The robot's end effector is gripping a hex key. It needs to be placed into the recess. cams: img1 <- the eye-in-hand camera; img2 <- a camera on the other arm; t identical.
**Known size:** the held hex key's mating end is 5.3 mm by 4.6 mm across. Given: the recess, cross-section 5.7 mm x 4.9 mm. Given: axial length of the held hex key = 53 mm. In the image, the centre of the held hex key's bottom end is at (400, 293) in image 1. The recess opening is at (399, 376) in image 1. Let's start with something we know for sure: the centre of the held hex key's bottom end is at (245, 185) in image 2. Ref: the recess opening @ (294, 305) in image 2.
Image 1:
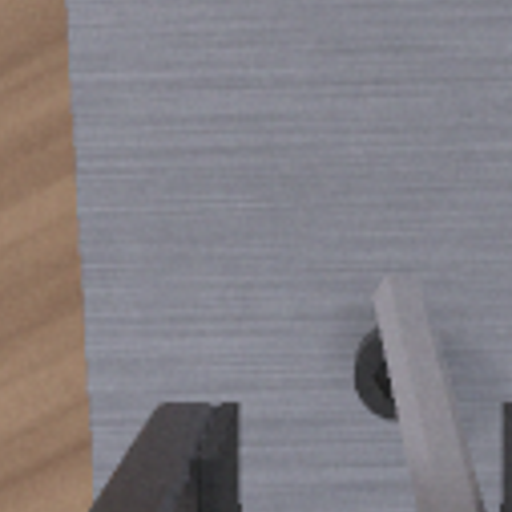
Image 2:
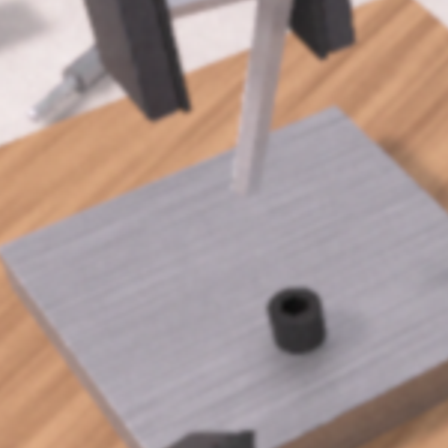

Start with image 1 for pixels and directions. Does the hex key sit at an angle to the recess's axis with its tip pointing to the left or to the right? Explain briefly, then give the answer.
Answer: Tip at (400, 293)
30 mm back along its center line: (440, 463)
If it were straight, that would be at (406, 338)
The difference has a component of 35.4 px to the right
At about 12.61 px/mm, that's 35.4 / 12.61 = 2.8 mm
Its tail end leans asin(2.8 / 30) = 5° that way, so its tip points to the left
Answer: left
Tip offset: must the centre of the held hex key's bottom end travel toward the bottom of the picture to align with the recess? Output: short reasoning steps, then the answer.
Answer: Tip at (400, 293), recess at (399, 376)
Gap along the axis ≈ 19.3 mm
Pushed straight in, it lands at (397, 272)
Its miss has a component of 104.2 px toward the top of the picture
Scale that way ≈ 9.52 px/mm
Offset = 104.2 / 9.52 = 10.9 mm
Answer: yes
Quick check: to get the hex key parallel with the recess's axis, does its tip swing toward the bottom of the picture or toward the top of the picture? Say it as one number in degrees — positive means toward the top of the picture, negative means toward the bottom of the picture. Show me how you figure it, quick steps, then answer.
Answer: Tip at (400, 293)
30 mm back along its center line: (440, 463)
If it were straight, that would be at (406, 338)
The difference has a component of 128.8 px toward the bottom of the picture
At about 12.52 px/mm, that's 128.8 / 12.52 = 10.3 mm
Its tail end leans asin(10.3 / 30) = 20° that way, so its tip points toward the top of the picture
Answer: -20
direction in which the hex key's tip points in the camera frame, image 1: [-0.09, -0.53, 0.85]
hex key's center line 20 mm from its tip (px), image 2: (257, 110)
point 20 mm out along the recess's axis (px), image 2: (277, 217)
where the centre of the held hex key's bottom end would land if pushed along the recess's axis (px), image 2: (263, 270)
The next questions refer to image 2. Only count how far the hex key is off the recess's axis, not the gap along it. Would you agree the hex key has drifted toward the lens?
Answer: No
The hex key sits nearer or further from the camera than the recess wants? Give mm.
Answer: Further, 10.2 mm.
